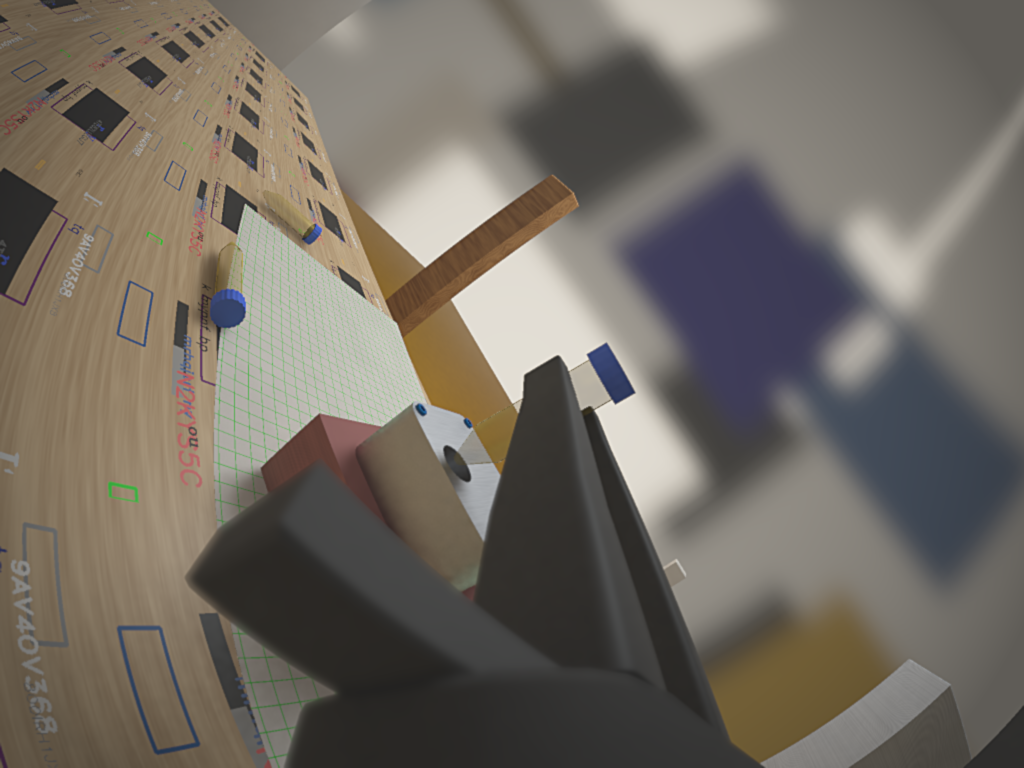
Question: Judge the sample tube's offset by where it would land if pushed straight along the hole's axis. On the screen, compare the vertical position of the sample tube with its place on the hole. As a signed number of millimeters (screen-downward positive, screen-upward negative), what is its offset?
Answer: -1.2 mm
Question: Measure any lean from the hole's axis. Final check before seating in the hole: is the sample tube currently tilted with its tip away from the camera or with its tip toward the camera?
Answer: It is tilted with its tip 3.7° away from the camera.
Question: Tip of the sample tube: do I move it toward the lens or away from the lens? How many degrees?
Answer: Toward the lens, 3.7°
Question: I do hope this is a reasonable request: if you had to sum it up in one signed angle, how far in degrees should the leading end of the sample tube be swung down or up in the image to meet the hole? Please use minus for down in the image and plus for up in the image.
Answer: -5.3°
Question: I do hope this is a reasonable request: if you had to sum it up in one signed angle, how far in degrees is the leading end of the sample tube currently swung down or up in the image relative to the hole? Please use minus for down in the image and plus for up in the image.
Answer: +5.3°
